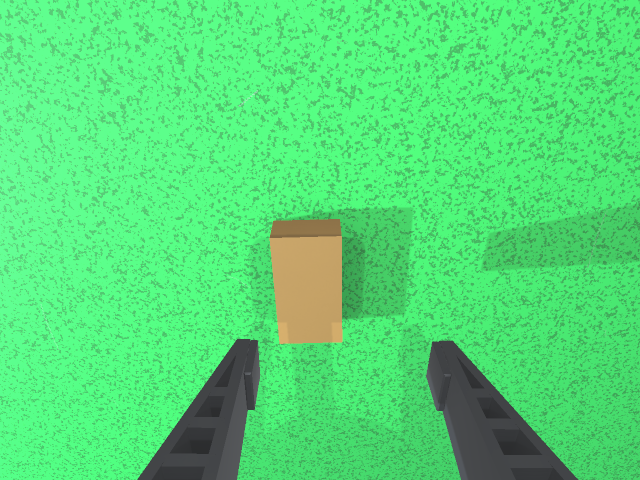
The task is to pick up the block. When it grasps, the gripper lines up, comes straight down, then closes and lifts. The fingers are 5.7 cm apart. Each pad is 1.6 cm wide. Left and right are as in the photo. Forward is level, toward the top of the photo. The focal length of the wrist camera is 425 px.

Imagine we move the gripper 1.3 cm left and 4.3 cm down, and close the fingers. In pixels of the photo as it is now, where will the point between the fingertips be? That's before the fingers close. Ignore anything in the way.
(307, 285)

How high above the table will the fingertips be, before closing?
0.5 cm

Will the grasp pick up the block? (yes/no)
yes

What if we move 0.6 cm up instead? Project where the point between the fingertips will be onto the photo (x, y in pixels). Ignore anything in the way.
(345, 370)

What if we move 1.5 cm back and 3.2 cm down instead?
(339, 331)

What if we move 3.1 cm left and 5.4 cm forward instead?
(238, 211)

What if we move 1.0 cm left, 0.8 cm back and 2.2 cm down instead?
(316, 334)

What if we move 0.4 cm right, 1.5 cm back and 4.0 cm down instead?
(347, 318)
